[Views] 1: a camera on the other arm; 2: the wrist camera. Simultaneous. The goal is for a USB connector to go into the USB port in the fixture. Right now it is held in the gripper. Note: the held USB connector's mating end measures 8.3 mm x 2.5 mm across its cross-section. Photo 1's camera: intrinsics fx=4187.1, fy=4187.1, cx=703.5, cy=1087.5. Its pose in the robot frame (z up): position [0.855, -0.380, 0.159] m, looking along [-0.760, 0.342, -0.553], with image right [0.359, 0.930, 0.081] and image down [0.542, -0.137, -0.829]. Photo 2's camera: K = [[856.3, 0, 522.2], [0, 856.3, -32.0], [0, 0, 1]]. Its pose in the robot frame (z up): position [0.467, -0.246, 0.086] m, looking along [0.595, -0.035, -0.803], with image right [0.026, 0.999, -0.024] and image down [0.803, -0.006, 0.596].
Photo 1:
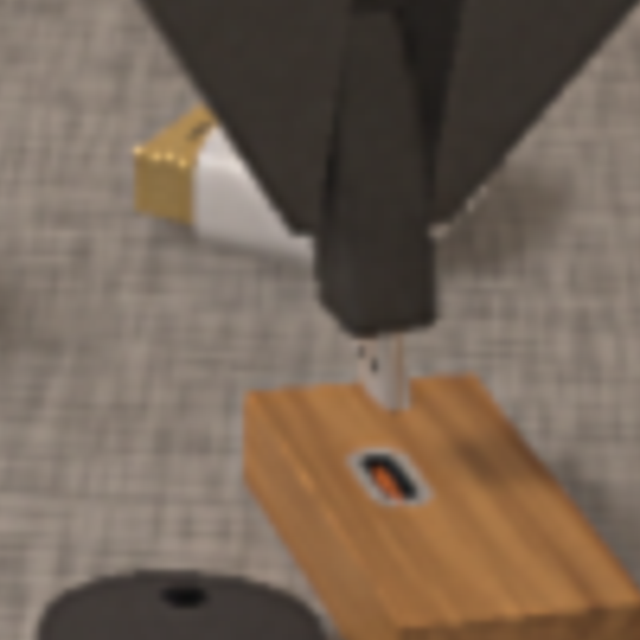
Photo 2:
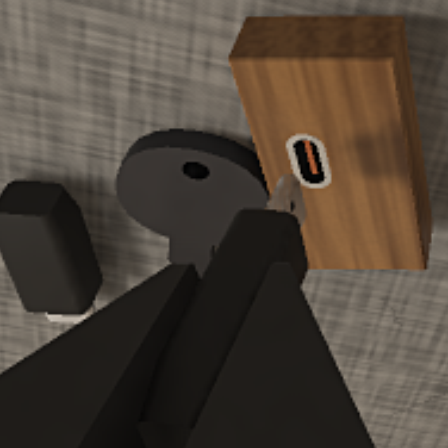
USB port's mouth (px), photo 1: [389, 477]
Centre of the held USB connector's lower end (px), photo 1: [386, 394]
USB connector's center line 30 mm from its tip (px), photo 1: [353, 33]
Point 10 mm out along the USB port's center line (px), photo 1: [394, 365]
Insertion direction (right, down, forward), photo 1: [-0.08, 0.83, 0.55]
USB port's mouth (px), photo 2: [309, 161]
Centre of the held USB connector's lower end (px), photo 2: [294, 195]
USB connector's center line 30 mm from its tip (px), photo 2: [187, 422]
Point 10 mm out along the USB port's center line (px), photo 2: [291, 223]
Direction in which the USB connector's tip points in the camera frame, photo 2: [0.13, -0.53, 0.84]
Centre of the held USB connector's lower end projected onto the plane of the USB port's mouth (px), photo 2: [306, 155]
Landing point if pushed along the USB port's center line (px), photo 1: [382, 470]
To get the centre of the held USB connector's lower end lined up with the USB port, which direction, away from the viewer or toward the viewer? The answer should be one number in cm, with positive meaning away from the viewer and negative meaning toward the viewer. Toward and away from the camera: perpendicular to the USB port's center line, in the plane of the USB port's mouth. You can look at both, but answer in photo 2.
0.1
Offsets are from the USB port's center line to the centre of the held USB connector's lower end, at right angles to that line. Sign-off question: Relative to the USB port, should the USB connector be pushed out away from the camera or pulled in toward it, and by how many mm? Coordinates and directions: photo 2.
Out away from the camera, 1 mm
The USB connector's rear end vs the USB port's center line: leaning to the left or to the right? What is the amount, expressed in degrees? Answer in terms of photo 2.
Left, 7°
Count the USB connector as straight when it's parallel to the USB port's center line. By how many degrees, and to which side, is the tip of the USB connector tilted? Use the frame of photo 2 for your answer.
7° to the right
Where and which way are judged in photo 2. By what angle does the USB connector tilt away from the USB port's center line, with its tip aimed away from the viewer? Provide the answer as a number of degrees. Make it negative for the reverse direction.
2
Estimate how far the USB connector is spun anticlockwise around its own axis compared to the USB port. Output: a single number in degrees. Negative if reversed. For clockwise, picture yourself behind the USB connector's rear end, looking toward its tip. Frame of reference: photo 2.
0
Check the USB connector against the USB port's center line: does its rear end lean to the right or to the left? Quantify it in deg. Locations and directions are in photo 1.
Left, 7°
